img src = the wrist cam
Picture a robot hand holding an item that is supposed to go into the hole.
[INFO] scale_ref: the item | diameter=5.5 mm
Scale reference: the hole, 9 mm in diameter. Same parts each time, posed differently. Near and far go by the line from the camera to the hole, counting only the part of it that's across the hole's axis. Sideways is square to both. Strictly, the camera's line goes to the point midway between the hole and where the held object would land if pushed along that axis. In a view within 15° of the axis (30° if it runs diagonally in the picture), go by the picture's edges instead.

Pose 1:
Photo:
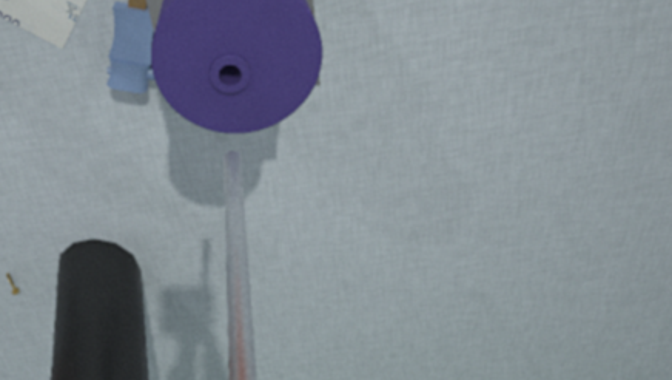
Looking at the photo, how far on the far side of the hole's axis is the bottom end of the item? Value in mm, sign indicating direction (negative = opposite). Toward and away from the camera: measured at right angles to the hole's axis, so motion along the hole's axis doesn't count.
+5.3
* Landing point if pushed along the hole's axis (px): (229, 87)
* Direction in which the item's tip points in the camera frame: [0.01, -0.51, 0.86]

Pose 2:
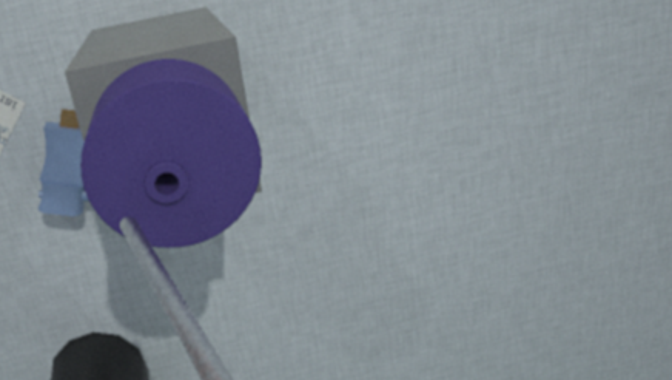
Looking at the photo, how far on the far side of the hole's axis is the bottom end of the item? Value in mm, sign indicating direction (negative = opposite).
+3.1
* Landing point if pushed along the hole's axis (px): (130, 192)
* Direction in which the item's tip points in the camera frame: [-0.37, -0.26, 0.89]

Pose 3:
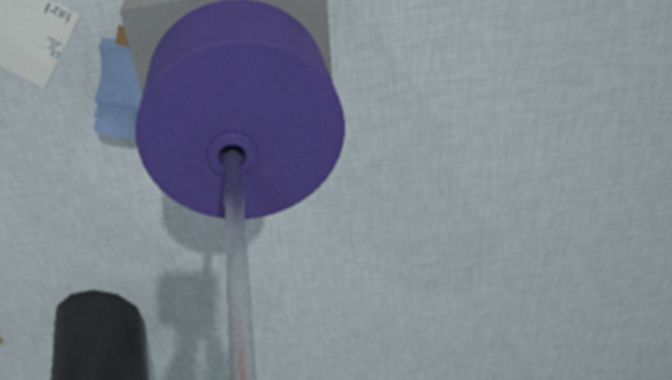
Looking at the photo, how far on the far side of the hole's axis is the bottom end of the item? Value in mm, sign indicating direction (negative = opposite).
0.0
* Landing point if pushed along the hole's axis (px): (232, 156)
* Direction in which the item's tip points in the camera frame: [0.01, -0.51, 0.86]

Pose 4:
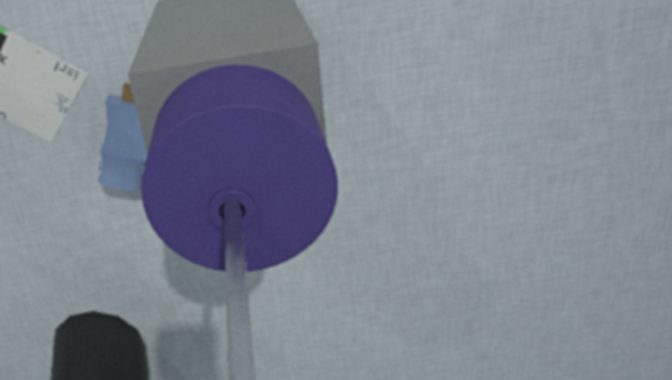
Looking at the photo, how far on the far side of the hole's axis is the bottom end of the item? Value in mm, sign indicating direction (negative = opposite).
-3.8
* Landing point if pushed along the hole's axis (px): (231, 202)
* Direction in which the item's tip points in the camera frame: [0.01, -0.32, 0.95]

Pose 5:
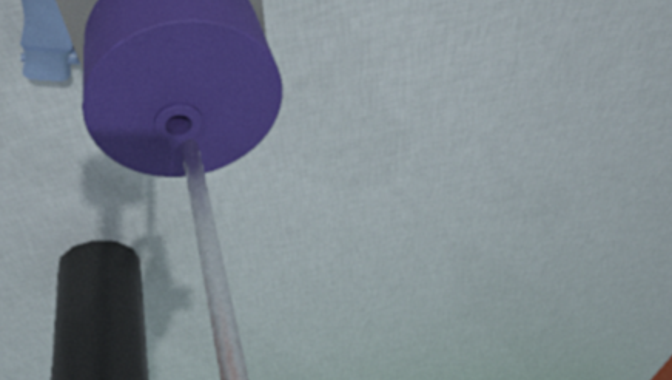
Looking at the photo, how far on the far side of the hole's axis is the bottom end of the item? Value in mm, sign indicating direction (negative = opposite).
-2.9
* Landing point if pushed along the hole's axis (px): (184, 117)
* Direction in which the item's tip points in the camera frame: [-0.14, -0.56, 0.82]

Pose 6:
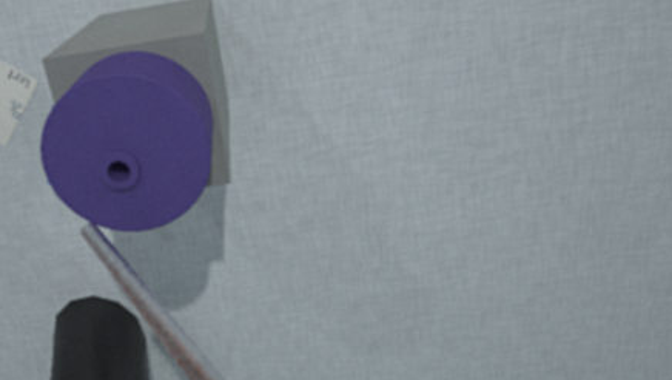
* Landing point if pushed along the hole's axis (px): (115, 171)
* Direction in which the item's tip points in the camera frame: [-0.49, -0.25, 0.83]
